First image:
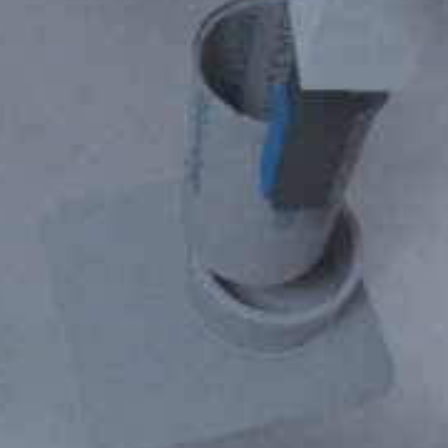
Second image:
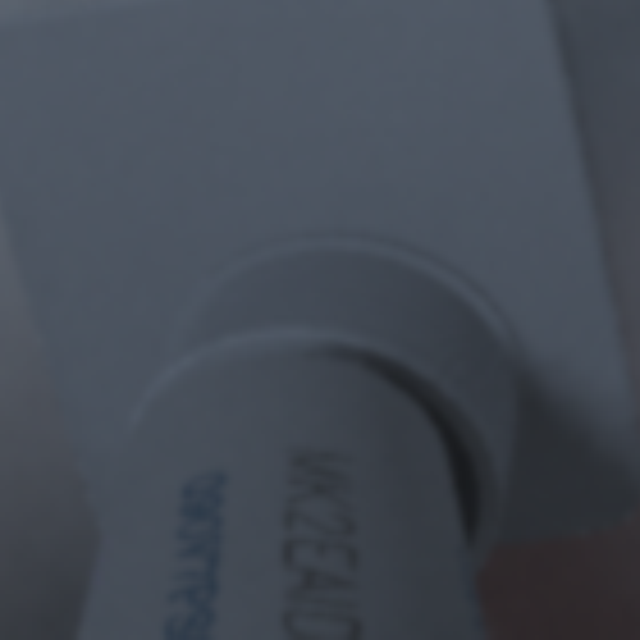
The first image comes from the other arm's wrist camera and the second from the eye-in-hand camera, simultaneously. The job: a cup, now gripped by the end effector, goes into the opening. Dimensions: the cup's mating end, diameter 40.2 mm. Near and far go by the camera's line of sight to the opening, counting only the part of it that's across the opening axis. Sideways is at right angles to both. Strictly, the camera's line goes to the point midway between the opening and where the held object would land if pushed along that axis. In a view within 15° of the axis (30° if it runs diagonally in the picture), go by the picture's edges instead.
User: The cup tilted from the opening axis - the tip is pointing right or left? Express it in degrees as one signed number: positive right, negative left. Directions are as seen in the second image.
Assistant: -11

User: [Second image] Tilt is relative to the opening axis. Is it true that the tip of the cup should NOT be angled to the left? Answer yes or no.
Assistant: yes

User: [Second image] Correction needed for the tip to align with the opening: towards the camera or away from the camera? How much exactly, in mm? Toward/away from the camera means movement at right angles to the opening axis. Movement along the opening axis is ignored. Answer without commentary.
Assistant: Away, 8 mm

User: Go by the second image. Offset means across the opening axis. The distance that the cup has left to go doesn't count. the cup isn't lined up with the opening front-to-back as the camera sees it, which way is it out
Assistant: forward, toward the camera
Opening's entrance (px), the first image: (277, 242)
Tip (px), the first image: (253, 225)
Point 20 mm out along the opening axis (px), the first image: (290, 210)
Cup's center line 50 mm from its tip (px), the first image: (283, 94)
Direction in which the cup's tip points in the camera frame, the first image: [-0.03, 0.57, 0.82]
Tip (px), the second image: (283, 489)
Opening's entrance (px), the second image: (308, 495)
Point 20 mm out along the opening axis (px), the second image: (276, 581)
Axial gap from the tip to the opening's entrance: 12 mm
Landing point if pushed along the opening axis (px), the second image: (303, 439)
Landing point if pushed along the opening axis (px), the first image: (246, 244)

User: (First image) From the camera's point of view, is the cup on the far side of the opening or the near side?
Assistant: The near side

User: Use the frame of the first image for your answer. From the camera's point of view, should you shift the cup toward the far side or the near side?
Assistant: The far side
